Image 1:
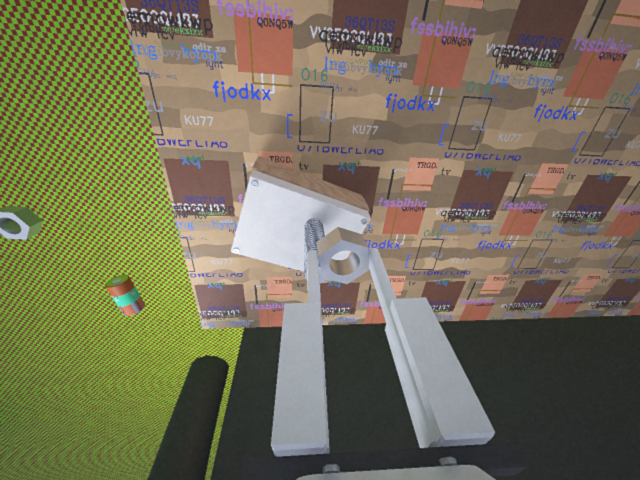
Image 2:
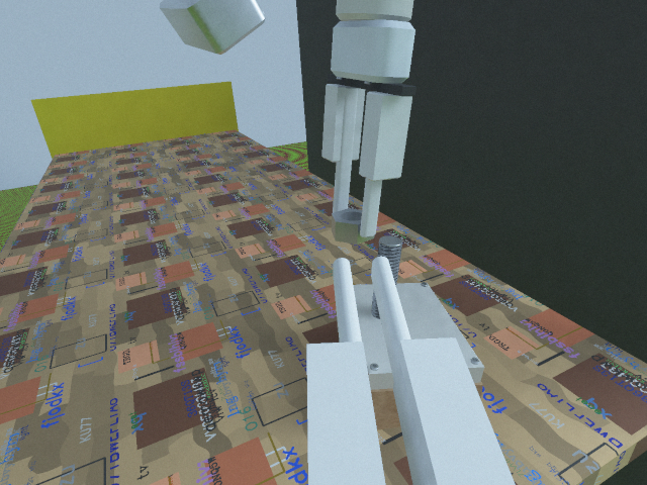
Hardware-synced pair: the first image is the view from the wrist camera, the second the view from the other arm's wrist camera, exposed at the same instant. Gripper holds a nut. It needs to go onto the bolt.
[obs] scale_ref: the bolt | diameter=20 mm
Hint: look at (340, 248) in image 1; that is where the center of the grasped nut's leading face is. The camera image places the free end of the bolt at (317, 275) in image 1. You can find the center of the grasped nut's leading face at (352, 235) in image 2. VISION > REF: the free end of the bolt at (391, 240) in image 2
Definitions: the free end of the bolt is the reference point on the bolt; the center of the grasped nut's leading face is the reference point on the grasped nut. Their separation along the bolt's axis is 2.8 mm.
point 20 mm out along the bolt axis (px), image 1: (318, 294)
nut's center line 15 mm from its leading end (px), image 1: (344, 261)
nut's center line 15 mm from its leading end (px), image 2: (352, 218)
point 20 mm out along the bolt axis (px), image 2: (393, 218)
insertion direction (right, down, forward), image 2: [-0.04, 0.90, 0.43]
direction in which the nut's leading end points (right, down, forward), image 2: [0.01, 0.91, 0.42]
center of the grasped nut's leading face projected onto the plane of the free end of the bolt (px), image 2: (352, 238)
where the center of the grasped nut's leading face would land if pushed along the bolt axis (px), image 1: (340, 246)
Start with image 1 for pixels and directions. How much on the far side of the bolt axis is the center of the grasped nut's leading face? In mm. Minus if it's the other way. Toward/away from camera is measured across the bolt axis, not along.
-25.4
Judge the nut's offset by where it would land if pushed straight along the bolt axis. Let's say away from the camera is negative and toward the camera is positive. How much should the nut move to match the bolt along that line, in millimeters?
-25.4 mm
